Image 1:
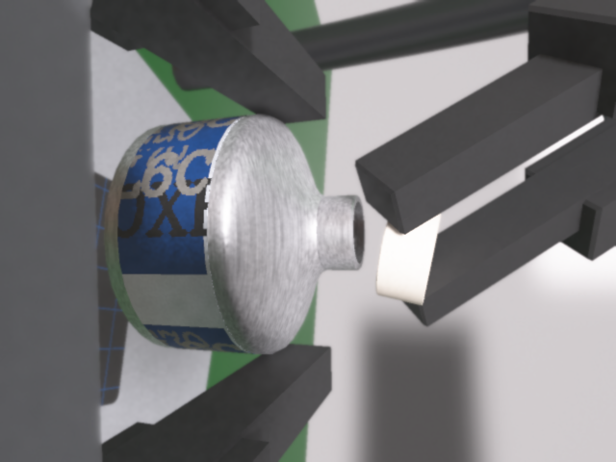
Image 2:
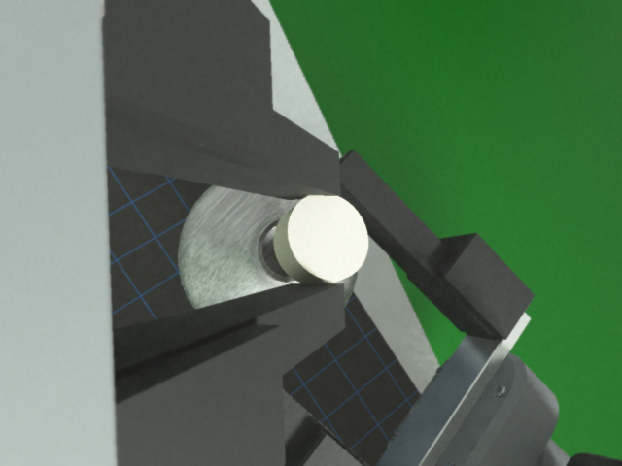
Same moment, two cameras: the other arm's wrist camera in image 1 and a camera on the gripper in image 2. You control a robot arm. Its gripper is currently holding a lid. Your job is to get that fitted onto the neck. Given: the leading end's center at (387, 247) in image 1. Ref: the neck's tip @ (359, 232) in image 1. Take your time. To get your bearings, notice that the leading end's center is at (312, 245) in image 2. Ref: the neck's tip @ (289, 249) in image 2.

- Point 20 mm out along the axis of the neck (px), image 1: (433, 230)
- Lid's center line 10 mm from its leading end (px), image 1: (425, 255)
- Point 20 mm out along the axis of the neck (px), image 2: (305, 243)
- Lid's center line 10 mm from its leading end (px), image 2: (326, 237)
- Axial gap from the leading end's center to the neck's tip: 8.1 mm
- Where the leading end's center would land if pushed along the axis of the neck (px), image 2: (305, 247)
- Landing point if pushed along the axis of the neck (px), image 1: (357, 248)
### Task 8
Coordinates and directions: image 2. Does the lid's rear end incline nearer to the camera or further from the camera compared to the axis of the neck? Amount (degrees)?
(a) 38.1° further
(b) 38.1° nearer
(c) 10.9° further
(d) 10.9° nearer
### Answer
c
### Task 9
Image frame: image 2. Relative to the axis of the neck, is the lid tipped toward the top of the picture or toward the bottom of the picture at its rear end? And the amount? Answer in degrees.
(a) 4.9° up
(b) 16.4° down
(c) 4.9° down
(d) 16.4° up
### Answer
a
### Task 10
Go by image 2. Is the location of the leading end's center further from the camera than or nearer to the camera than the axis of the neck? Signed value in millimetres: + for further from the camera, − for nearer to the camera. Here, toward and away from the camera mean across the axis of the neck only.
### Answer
5.4
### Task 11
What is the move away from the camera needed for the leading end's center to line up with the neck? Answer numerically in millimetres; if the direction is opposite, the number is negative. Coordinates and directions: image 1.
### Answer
3.5
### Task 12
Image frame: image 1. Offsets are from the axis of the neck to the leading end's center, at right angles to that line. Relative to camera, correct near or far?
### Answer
Far
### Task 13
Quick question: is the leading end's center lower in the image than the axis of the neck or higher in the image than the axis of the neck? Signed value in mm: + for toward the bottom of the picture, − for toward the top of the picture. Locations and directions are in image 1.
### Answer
4.3
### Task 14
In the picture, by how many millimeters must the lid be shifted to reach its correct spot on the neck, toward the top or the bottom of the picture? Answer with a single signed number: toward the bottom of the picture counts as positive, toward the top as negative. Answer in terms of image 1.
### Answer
-4.3 mm
